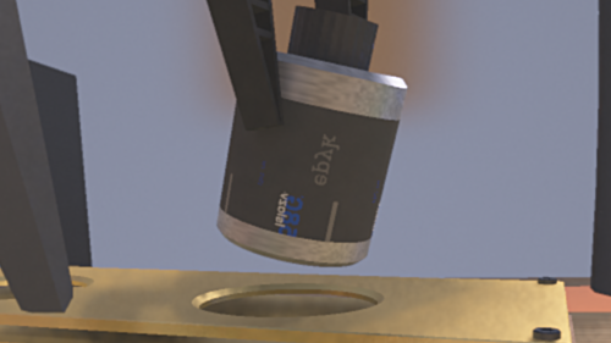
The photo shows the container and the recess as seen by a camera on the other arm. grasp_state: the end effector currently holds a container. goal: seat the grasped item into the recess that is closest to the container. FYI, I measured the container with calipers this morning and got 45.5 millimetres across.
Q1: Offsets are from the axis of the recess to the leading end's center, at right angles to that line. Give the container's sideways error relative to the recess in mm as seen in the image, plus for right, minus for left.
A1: +1 mm
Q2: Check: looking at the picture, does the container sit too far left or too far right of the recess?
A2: Too far right
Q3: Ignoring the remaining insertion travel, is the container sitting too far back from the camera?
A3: No.
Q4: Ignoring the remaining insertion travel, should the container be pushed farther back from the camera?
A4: Yes.
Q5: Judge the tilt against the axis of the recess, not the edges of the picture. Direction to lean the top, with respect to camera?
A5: Away from the camera.
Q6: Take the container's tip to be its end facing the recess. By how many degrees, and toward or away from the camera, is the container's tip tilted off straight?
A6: 9 degrees, away from the camera.
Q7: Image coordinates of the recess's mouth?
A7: (288, 298)
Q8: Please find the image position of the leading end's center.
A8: (291, 243)
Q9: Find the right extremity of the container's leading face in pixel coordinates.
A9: (358, 256)
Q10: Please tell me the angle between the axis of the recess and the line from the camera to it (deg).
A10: 80
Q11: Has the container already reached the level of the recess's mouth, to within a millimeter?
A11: No
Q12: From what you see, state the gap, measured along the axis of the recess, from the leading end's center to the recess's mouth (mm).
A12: 17
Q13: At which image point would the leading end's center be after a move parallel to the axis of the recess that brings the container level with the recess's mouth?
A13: (292, 300)
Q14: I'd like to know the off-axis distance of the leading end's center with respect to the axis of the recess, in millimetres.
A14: 5
